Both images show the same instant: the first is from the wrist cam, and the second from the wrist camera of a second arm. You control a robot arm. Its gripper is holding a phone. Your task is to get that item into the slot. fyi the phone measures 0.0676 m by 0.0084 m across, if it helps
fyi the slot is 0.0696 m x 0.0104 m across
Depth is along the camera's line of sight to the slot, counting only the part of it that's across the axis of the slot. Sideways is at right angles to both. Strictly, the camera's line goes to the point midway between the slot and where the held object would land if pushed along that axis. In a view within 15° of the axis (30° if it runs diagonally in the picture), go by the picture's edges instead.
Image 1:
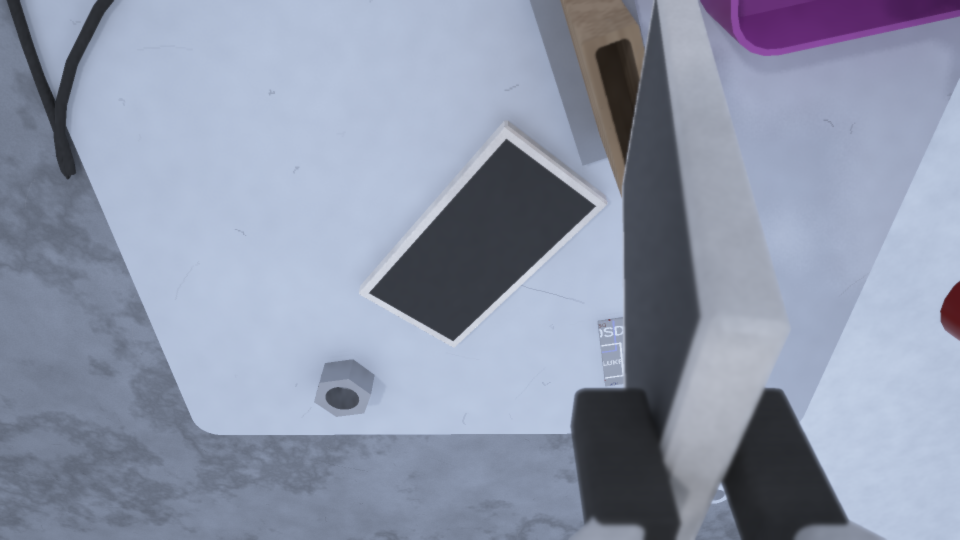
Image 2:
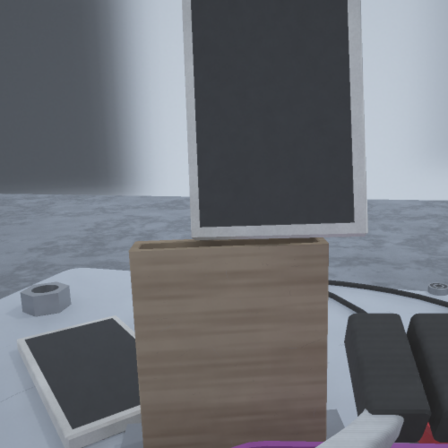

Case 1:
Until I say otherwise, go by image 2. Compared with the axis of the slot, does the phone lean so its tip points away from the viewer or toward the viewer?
toward
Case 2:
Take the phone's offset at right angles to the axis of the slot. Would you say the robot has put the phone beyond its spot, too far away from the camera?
No
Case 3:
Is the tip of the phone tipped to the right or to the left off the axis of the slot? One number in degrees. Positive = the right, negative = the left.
1
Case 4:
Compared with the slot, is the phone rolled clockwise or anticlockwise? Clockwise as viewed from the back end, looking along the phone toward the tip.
clockwise
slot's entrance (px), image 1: (638,147)
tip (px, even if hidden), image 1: (652,92)
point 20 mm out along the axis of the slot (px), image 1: (652,178)
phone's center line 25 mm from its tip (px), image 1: (655,134)
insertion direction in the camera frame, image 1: [0.00, -0.60, 0.80]
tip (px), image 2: (276,237)
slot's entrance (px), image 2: (229,242)
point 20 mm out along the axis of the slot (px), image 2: (228,191)
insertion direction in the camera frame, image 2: [0.02, 0.98, 0.20]
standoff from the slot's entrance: 0.3 cm
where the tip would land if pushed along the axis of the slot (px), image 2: (276,245)
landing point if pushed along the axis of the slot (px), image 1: (650,89)
